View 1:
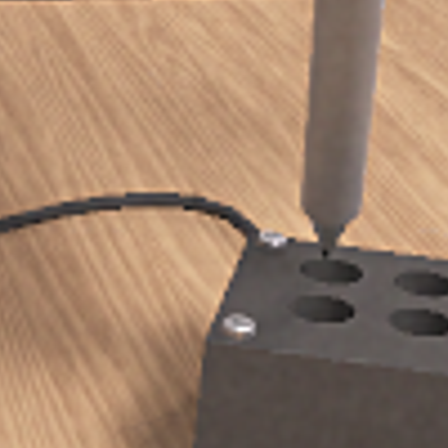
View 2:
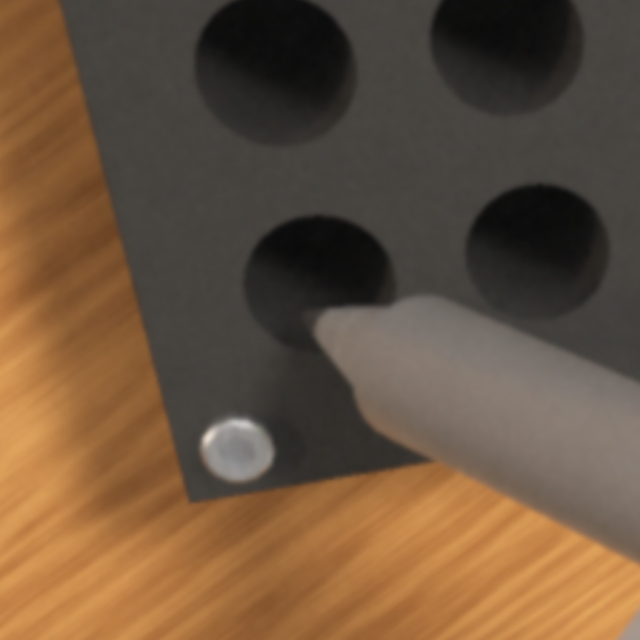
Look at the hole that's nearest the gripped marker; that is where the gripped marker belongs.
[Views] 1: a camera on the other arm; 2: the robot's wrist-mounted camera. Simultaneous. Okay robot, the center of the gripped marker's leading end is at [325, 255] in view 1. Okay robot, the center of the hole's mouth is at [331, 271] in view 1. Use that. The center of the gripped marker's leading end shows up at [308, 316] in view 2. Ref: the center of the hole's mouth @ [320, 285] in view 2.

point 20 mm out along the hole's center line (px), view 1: [342, 181]
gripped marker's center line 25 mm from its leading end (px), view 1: [333, 176]
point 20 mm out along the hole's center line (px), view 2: [339, 377]
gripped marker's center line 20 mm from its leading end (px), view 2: [438, 378]
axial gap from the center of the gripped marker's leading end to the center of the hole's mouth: 2.6 mm
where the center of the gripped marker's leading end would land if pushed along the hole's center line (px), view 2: [306, 305]
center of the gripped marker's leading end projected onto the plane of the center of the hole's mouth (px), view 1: [324, 267]
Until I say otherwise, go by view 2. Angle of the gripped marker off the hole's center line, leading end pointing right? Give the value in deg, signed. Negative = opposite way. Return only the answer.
-29
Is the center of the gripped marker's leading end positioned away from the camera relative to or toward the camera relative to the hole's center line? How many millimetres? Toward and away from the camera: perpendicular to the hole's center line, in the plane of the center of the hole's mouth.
1.7 mm away
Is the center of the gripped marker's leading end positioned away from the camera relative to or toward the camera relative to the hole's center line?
away
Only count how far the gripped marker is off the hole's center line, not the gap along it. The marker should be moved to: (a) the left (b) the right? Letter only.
b
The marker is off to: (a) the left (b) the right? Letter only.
a
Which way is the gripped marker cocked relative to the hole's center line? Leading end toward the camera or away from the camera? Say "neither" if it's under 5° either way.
neither
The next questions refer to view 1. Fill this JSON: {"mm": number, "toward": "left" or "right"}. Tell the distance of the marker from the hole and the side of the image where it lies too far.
{"mm": 1.6, "toward": "left"}
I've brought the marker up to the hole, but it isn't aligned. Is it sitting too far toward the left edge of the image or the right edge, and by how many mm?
The left edge, 1.6 mm
